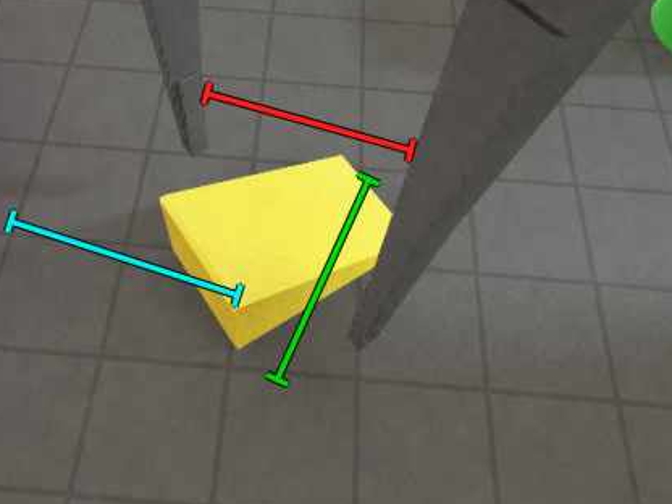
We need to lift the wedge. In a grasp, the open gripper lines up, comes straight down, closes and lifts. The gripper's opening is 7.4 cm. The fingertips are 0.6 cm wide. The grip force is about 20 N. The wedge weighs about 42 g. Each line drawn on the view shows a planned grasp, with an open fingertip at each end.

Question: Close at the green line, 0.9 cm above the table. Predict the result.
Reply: It slips out of the fingers as they lift.
